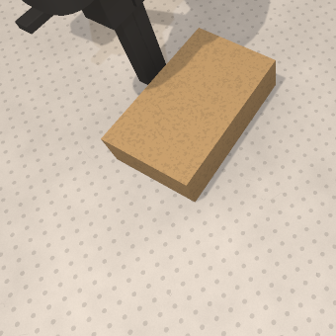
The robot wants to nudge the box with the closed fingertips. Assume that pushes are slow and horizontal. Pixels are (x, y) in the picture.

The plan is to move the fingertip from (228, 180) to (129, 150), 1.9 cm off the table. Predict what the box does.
It slides, and turns clockwise by about 40° (seen from above).

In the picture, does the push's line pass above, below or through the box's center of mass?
Below it

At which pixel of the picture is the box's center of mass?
(197, 109)

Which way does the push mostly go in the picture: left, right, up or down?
left
